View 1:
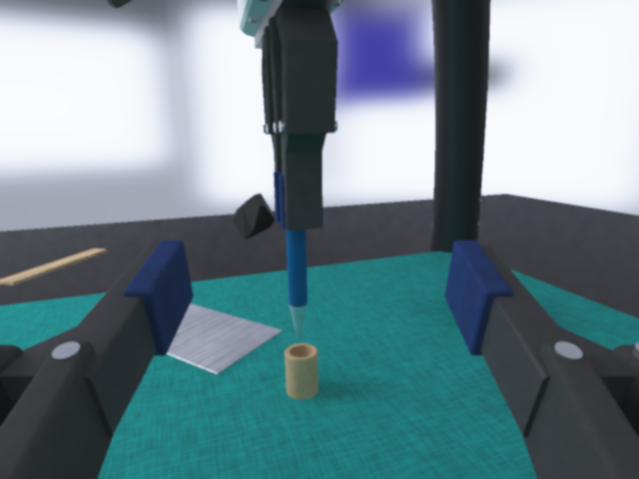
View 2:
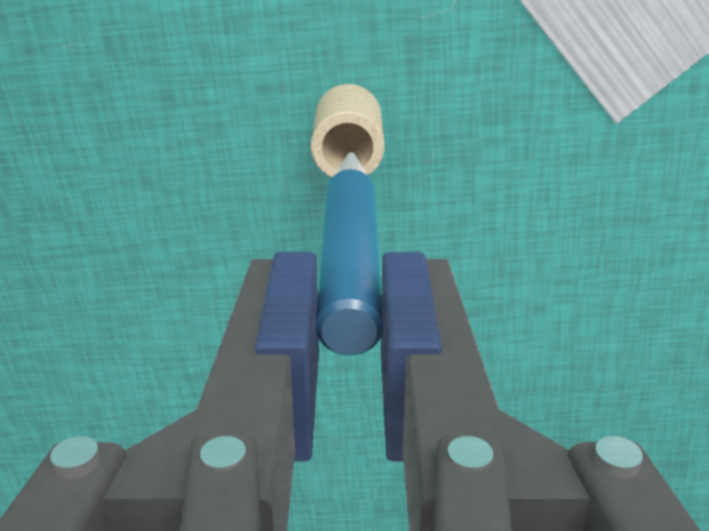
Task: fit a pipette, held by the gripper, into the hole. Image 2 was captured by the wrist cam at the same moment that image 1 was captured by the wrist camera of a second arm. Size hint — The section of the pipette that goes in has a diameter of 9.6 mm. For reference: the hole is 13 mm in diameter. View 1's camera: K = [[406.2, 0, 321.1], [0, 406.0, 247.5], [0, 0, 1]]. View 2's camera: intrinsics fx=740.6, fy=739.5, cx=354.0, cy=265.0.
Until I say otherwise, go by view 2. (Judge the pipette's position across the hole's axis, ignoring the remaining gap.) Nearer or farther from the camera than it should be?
nearer
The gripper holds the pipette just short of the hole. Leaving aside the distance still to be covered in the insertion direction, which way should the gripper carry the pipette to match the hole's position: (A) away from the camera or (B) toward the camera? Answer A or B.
A
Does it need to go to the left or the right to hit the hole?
left
